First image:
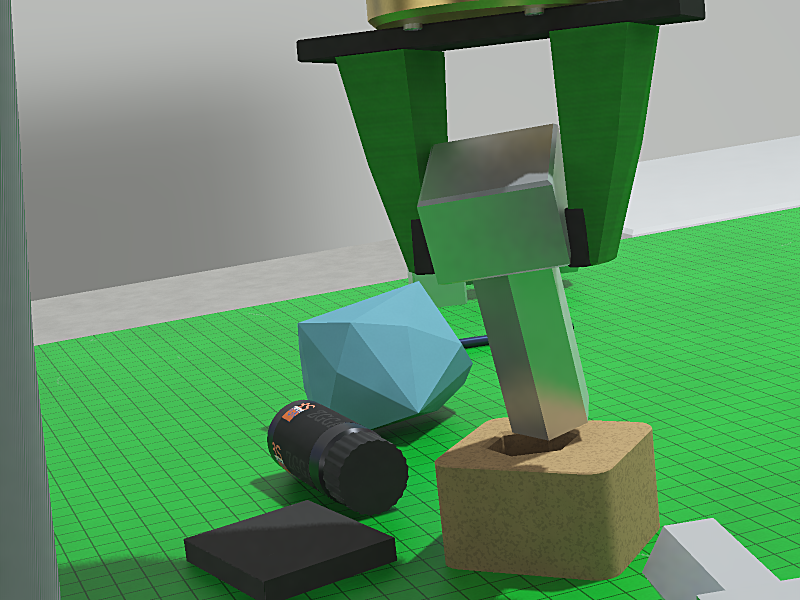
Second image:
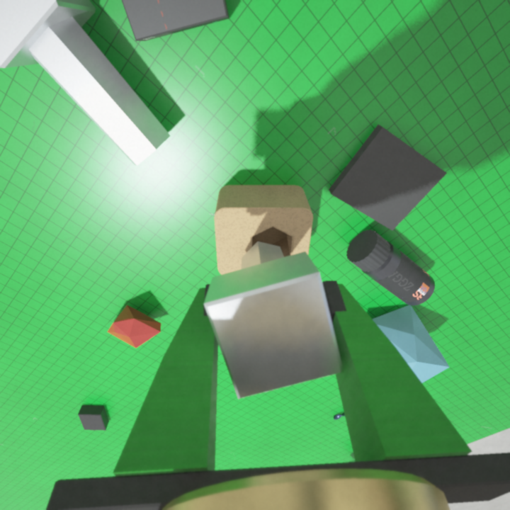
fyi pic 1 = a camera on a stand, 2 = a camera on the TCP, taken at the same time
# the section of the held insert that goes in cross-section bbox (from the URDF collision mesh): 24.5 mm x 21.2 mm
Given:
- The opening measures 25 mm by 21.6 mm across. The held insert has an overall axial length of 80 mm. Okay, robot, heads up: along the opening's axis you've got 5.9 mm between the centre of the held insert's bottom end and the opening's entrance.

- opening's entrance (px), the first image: (530, 440)
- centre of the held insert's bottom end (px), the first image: (550, 414)
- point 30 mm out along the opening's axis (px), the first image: (520, 336)
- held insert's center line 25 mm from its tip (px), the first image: (532, 340)
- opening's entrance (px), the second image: (271, 247)
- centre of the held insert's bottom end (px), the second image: (263, 262)
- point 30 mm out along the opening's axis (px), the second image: (276, 282)
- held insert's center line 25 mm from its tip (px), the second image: (266, 278)
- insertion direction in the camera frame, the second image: [-0.02, -0.57, 0.82]
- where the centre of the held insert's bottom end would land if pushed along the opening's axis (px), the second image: (263, 256)
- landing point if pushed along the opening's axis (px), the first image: (552, 434)

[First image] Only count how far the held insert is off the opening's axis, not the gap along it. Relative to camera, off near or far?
Far

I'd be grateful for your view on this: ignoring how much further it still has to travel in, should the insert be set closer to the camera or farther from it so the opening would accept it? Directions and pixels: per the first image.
closer

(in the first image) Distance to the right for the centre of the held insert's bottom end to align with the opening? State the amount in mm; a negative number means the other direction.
-6.4

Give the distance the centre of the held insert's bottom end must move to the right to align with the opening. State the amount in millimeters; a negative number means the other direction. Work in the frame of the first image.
-6.4

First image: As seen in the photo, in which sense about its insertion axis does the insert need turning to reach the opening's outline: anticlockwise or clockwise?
clockwise

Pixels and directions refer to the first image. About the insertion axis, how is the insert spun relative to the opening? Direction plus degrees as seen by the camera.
CCW 16°

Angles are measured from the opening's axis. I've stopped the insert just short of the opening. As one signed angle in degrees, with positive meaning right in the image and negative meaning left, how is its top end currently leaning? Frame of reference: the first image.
-7°

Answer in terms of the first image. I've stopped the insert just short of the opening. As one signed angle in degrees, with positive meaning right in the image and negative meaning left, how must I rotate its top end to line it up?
7°

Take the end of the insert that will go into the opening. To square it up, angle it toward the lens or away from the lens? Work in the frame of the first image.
Toward the lens

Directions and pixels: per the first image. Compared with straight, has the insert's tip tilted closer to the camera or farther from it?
Farther from the camera.

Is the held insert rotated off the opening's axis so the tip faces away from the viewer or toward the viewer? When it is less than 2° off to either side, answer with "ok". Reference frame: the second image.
away

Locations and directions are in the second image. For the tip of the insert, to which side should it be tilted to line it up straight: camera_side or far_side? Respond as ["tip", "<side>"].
["tip", "camera_side"]

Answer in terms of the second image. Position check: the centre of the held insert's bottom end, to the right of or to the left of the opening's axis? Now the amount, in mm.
left, 5.1 mm

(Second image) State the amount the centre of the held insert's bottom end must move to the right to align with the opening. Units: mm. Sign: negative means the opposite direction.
5.1
